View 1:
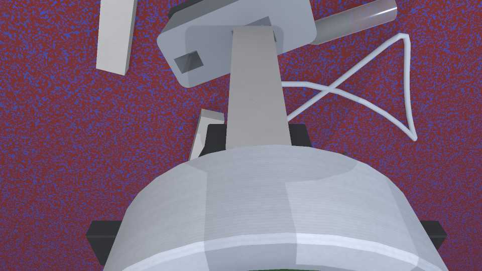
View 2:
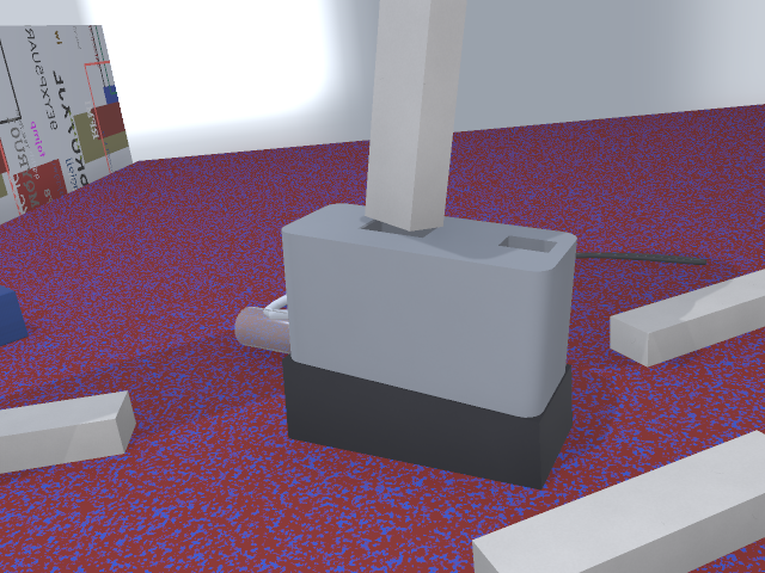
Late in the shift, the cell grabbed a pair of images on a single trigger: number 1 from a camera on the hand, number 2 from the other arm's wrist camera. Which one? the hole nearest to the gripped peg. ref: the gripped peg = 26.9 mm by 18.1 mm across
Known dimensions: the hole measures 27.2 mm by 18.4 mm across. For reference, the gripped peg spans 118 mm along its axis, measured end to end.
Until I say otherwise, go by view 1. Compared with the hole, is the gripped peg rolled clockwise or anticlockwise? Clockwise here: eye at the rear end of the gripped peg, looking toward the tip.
clockwise

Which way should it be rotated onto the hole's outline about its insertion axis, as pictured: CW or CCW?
CCW

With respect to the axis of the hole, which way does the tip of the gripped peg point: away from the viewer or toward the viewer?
toward

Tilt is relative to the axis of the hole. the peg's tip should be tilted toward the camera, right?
no

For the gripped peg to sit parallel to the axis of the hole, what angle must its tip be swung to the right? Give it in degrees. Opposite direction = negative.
-1
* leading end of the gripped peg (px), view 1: (252, 38)
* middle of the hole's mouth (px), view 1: (254, 36)
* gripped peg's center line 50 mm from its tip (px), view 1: (254, 75)
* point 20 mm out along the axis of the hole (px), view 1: (255, 46)
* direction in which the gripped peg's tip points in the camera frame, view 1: [0.01, -0.68, 0.73]
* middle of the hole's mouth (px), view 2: (400, 226)
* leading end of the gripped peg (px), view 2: (403, 221)
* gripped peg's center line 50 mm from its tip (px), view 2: (414, 92)
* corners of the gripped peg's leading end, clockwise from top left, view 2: (364, 215), (397, 212), (443, 226), (409, 231)
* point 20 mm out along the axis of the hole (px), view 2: (400, 177)
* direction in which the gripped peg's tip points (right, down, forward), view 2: [-0.08, 0.95, 0.31]
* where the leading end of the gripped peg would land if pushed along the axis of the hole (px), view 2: (403, 226)
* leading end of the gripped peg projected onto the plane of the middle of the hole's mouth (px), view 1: (252, 37)
